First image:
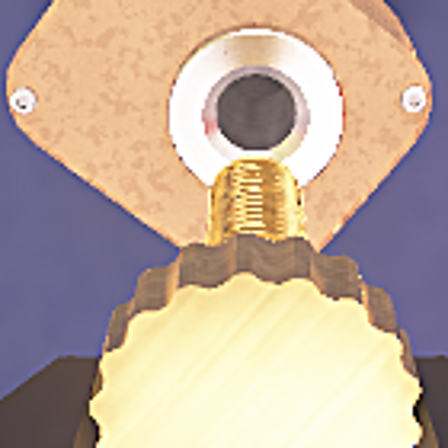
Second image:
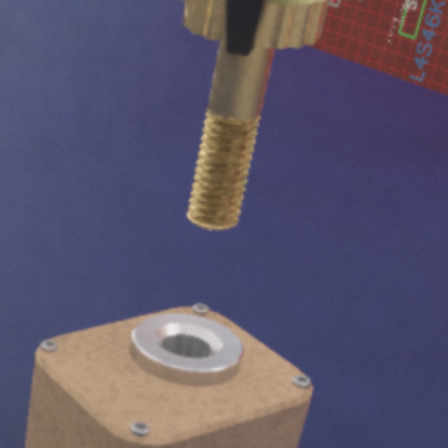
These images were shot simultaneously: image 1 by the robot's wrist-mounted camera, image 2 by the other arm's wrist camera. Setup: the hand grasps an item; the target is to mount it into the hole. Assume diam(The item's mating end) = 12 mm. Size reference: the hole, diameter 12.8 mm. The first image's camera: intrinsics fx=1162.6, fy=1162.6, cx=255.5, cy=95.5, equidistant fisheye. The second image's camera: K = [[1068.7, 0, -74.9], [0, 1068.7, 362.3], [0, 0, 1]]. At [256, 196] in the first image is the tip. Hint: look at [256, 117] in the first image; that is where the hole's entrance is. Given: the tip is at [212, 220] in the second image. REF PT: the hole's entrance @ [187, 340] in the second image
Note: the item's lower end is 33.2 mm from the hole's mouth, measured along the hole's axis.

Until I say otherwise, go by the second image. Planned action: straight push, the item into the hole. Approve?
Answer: Yes. It's lined up and straight, so guide it straight in.
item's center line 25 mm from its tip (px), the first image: [256, 281]
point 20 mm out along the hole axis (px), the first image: [256, 161]
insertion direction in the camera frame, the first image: [0.00, -0.29, 0.96]
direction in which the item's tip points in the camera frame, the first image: [0.00, -0.29, 0.96]
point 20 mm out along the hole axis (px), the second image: [202, 269]
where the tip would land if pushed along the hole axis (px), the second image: [187, 340]
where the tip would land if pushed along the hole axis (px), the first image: [256, 117]
